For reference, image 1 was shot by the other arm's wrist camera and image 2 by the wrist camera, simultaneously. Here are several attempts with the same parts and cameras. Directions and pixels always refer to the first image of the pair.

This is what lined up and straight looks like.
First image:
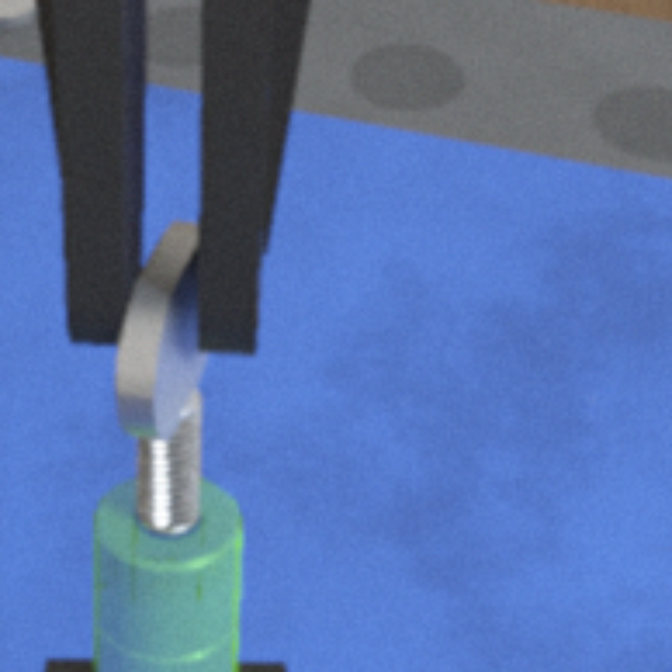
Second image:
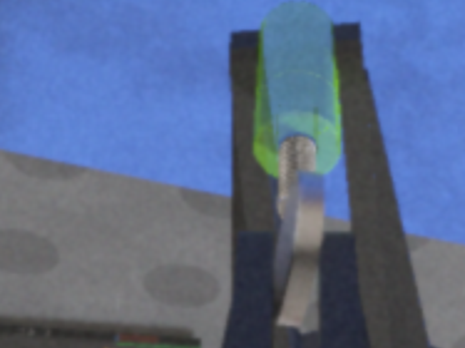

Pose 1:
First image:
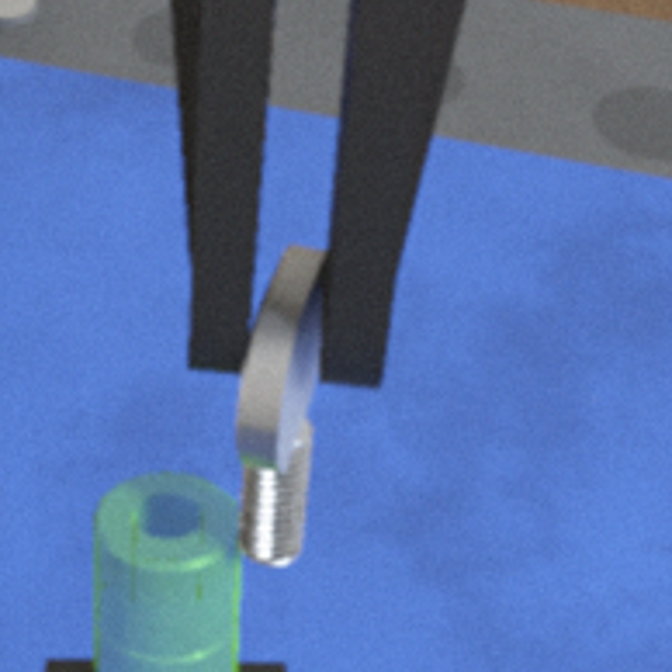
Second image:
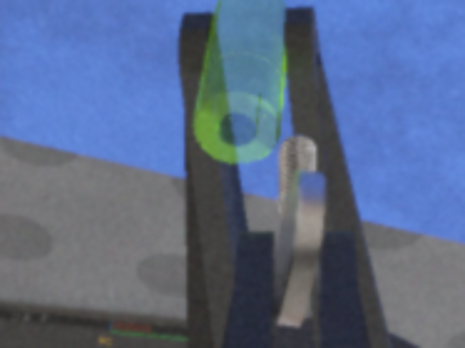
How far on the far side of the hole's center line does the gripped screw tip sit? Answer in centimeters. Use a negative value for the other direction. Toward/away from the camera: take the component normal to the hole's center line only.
-0.32

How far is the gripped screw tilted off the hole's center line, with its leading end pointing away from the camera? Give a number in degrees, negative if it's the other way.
0

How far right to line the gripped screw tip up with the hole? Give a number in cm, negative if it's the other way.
-0.79

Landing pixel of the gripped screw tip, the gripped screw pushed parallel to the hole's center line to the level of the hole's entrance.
[269, 547]

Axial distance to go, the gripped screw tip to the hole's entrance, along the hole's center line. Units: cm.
0.02 cm

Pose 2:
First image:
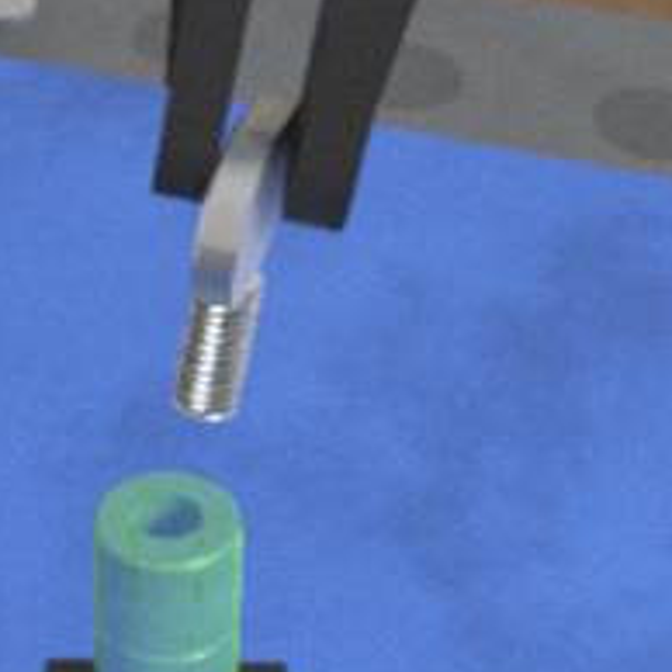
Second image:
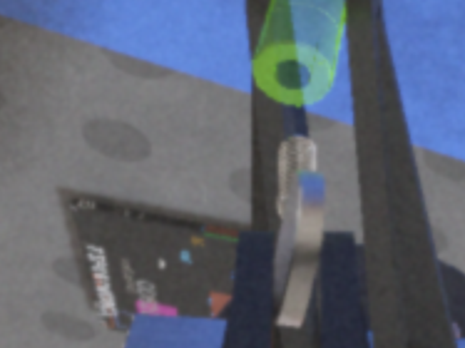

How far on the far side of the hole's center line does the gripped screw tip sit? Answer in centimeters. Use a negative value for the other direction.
-0.22

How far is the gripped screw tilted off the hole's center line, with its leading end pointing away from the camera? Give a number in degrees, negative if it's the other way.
-3

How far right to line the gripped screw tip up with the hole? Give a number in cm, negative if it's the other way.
-0.26

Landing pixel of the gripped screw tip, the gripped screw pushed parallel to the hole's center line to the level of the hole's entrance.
[200, 535]

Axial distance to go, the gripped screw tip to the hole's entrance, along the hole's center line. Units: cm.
1.21 cm

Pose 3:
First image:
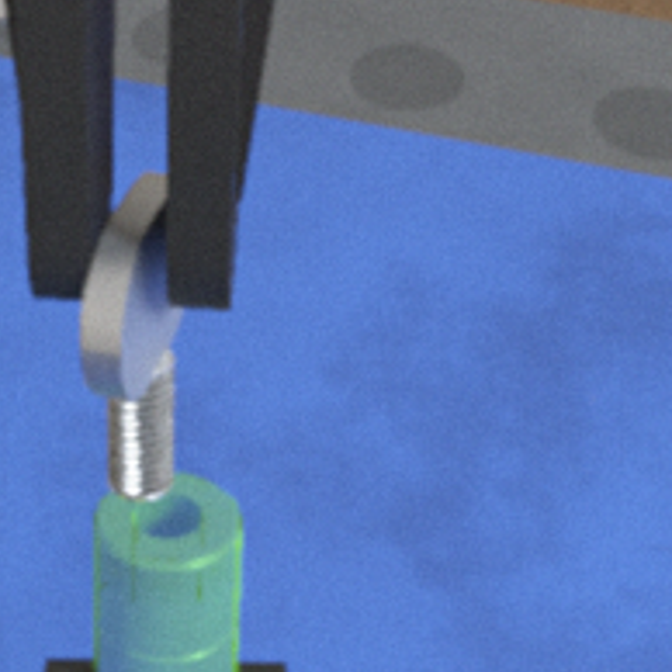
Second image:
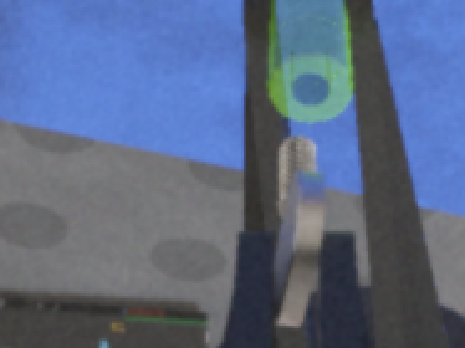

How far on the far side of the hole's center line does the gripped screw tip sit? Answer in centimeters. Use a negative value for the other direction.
-0.45

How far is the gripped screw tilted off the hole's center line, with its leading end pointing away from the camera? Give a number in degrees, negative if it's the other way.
0

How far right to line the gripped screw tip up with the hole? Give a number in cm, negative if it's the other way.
0.22

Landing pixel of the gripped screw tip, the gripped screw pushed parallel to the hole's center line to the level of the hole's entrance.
[139, 554]

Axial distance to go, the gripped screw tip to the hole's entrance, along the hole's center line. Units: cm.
0.66 cm

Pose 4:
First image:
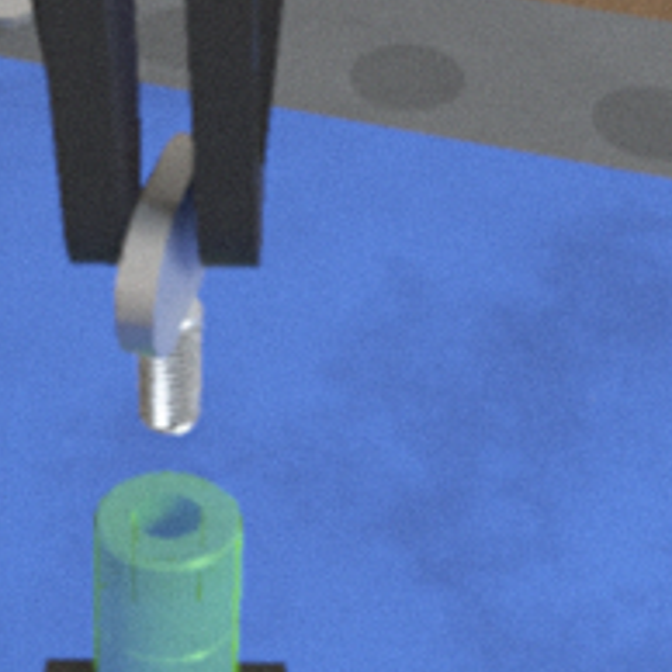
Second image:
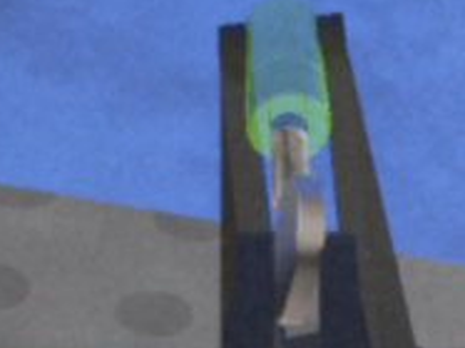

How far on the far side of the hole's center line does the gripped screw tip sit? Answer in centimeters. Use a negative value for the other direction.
0.37

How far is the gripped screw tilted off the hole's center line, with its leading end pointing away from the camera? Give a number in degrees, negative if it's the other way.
9

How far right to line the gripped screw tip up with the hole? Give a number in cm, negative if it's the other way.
0.01

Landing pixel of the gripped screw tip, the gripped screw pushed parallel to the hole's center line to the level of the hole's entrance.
[167, 485]

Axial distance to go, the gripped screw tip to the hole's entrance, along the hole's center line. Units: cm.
0.70 cm

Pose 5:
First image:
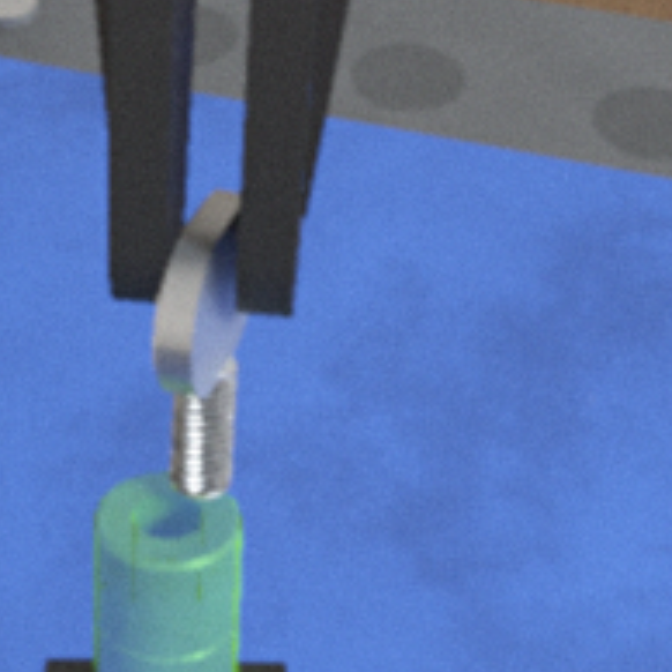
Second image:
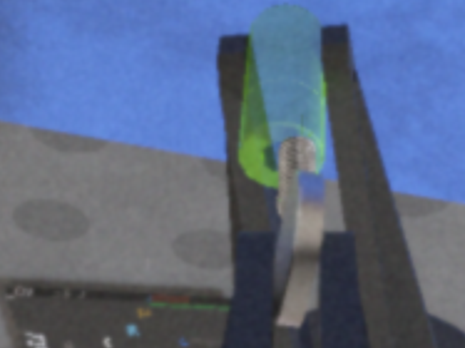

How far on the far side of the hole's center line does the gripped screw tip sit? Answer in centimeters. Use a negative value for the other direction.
0.25

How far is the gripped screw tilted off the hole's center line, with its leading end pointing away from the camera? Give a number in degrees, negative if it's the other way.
-3

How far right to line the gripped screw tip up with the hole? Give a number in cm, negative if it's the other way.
-0.25

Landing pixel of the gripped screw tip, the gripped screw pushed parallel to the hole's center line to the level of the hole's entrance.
[199, 496]

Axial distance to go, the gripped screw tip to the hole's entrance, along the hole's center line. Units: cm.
0.14 cm
